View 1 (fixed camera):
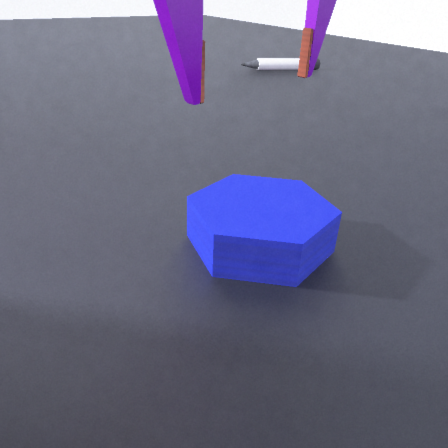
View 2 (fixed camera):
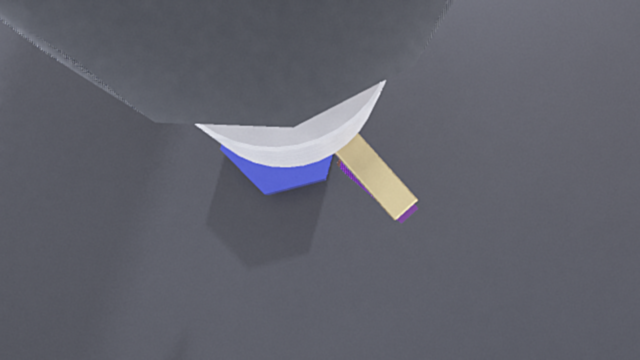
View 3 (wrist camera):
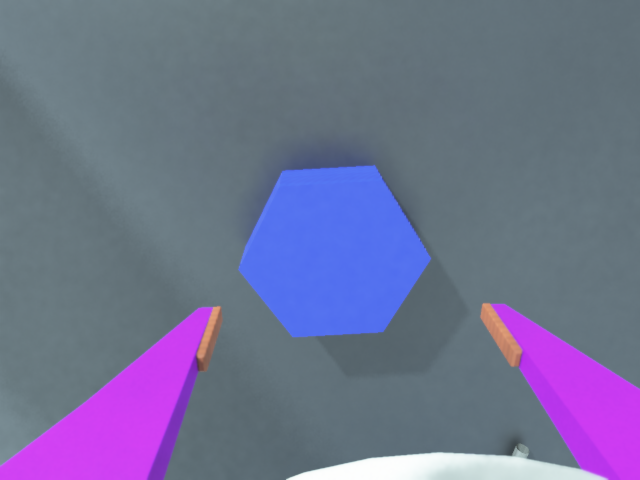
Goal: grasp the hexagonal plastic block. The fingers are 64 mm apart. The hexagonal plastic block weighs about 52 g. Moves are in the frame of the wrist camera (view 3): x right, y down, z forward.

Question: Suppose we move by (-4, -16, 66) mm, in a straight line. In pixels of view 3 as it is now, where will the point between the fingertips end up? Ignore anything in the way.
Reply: (329, 244)

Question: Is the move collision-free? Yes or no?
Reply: No

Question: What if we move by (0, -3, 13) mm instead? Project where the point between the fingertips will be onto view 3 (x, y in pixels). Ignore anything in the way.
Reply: (348, 291)

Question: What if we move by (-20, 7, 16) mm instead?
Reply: (277, 327)

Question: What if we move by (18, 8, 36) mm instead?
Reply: (398, 318)

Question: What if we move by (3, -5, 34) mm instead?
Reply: (352, 281)

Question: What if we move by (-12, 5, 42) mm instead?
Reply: (308, 306)

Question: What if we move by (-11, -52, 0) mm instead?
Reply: (306, 100)

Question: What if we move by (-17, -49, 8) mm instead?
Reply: (285, 122)
